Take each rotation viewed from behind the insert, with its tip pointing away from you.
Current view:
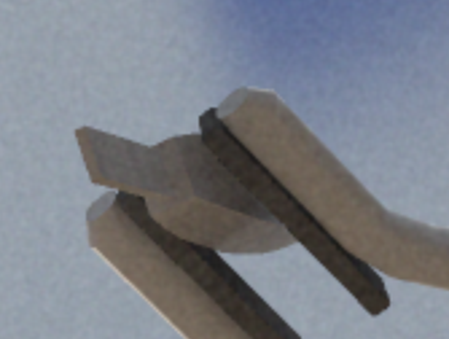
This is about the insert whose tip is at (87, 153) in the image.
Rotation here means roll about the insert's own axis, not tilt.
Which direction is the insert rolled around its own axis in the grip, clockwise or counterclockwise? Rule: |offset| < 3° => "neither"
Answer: counterclockwise
